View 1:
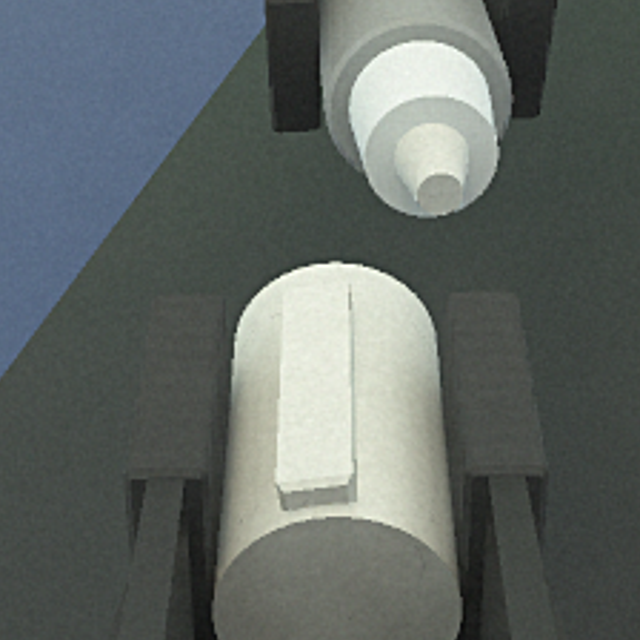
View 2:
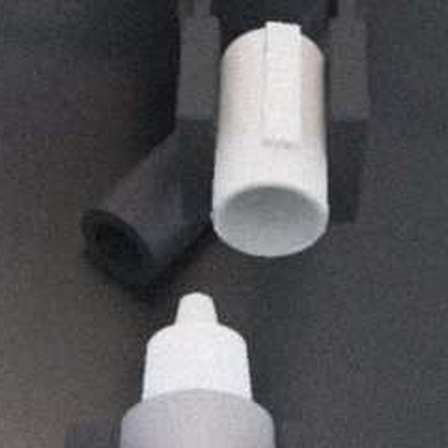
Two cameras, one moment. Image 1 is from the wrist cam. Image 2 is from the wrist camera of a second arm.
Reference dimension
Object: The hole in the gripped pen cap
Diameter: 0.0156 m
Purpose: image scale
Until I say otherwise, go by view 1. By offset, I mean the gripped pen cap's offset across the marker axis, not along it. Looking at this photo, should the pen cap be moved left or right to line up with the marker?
It should be moved right.
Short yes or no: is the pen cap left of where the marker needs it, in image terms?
Yes
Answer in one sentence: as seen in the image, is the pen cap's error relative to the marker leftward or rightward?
Its error is leftward.
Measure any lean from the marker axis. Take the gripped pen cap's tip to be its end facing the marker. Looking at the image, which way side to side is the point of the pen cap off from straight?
Right
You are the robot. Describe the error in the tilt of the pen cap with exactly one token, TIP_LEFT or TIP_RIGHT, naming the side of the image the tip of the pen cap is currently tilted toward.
TIP_RIGHT
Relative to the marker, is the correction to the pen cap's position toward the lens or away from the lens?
Toward the lens
